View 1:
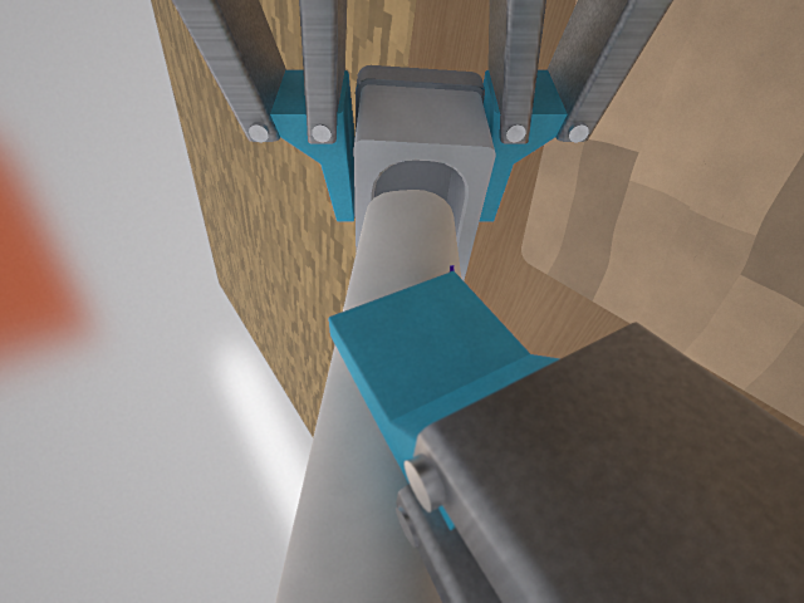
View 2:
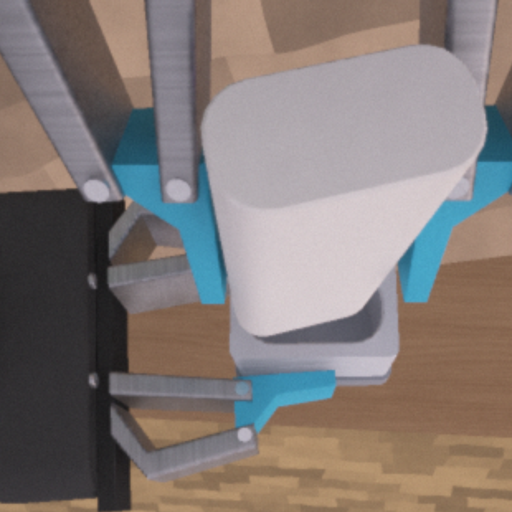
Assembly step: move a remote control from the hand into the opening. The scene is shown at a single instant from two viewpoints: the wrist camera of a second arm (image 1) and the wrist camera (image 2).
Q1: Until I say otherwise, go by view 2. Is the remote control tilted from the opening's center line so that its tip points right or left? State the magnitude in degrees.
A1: 5° left

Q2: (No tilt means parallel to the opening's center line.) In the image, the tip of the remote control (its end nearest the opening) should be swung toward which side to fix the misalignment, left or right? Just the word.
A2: right

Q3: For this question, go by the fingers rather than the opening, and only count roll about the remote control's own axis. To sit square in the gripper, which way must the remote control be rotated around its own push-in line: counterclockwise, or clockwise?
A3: It must be rotated clockwise, by 14 degrees.

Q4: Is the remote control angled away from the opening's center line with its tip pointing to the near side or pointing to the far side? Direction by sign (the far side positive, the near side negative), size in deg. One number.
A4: 6

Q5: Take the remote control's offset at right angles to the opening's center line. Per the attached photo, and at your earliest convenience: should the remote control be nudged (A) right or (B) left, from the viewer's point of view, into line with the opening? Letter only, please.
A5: A

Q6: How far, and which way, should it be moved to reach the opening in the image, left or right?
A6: 4.0 mm right

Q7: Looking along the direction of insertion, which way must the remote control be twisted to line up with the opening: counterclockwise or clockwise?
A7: clockwise

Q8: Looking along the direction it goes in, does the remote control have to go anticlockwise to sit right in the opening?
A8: No

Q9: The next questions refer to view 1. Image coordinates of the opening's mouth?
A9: (415, 232)

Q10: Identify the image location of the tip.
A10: (418, 252)

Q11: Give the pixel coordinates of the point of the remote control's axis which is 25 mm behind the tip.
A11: (407, 339)

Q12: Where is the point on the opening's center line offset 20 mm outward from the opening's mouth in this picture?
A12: (417, 287)

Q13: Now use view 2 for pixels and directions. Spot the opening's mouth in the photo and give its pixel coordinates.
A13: (313, 307)

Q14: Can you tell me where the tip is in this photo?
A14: (300, 294)

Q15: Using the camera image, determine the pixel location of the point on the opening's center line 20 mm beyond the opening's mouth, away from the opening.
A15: (314, 283)

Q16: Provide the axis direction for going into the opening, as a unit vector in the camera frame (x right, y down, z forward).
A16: [0.02, 0.19, 0.98]

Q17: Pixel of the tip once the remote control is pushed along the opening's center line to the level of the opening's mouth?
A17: (300, 307)

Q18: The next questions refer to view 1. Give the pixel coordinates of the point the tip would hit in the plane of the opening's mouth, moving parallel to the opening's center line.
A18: (416, 221)

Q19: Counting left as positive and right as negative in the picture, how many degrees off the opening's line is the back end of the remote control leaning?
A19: 7°

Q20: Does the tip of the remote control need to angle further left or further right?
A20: Further left

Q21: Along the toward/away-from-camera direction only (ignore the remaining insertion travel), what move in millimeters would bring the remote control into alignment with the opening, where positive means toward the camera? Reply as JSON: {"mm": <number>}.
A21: {"mm": -4.0}

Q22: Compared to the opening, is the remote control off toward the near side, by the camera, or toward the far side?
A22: Toward the near side, 4.0 mm.
